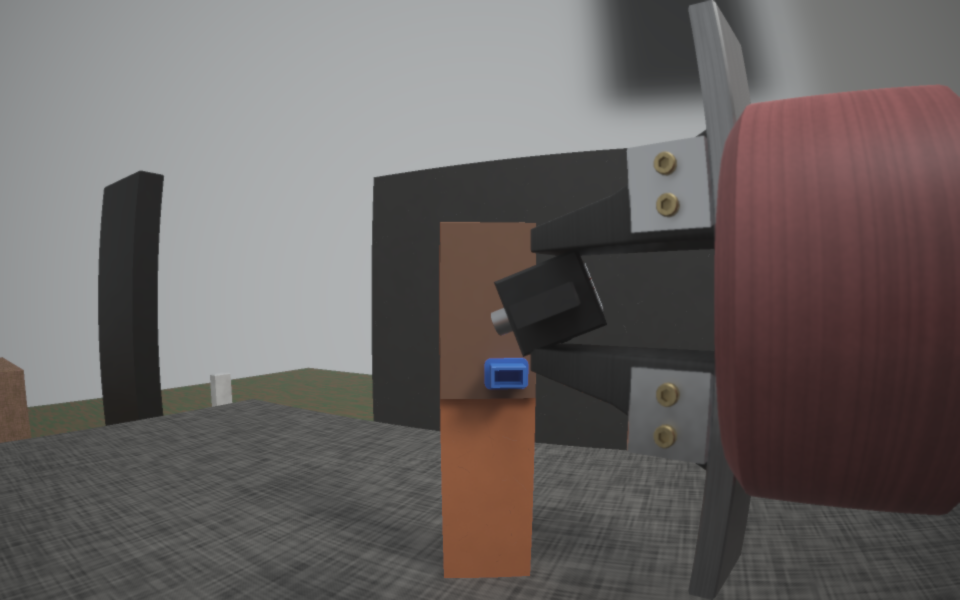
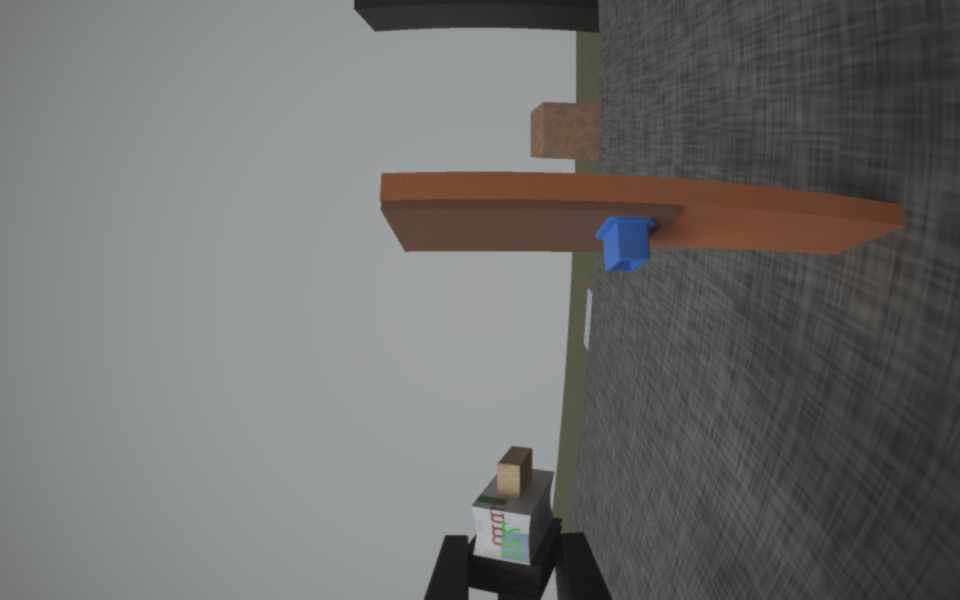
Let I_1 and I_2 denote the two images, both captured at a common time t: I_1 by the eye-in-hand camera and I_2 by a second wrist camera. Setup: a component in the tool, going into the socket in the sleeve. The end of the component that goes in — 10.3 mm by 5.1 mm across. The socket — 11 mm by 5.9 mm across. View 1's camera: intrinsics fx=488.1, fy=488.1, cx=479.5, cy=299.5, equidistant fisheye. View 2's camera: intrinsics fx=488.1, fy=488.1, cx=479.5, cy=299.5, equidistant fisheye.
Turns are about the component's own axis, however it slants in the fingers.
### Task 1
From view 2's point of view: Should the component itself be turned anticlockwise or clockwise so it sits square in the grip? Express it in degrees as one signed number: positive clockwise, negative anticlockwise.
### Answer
-21
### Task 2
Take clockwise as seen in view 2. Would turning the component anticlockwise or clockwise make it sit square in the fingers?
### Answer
Anticlockwise
